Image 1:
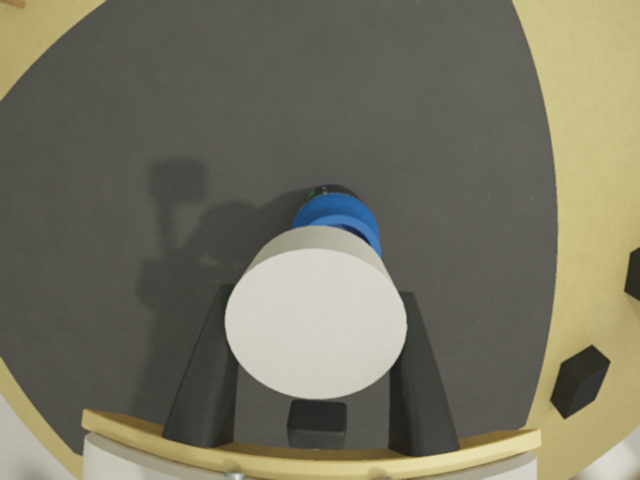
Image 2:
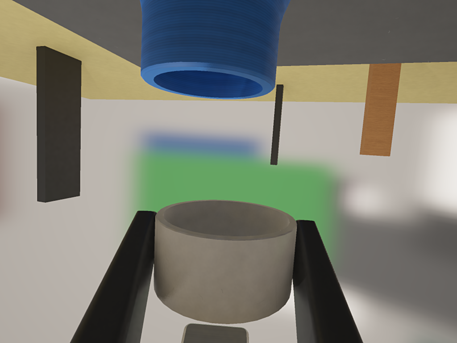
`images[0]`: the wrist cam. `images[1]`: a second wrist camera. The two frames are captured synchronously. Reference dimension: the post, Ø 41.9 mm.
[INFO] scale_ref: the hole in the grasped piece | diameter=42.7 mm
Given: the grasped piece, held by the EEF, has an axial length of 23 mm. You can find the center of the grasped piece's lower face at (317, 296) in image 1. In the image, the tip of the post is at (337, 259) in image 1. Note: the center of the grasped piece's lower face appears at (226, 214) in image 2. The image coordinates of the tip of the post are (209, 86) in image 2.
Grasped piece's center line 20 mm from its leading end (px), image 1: (315, 330)
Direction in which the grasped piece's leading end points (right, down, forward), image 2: [0.06, -0.99, -0.10]

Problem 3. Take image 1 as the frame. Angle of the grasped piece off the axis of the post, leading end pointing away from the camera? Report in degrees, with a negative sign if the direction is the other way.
0
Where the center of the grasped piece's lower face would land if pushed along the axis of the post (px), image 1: (319, 254)

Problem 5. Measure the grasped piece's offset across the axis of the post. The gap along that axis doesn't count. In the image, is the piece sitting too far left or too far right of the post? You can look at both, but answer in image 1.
Left

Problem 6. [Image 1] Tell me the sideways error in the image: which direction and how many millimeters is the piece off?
Left, 8.1 mm
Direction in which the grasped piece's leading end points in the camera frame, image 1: [0.02, -0.28, 0.96]

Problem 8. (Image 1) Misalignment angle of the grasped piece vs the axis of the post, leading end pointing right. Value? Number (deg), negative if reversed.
0
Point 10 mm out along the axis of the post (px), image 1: (338, 267)

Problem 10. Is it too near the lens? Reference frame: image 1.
Yes
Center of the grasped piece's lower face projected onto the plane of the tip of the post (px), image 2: (234, 90)

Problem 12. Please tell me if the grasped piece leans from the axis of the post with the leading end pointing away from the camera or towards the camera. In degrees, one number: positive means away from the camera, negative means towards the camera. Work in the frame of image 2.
0

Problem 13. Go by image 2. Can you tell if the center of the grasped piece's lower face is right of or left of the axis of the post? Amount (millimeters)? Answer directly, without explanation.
Right, 8.3 mm

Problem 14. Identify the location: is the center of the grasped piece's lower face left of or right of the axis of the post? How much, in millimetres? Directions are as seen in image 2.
Right, 8.3 mm
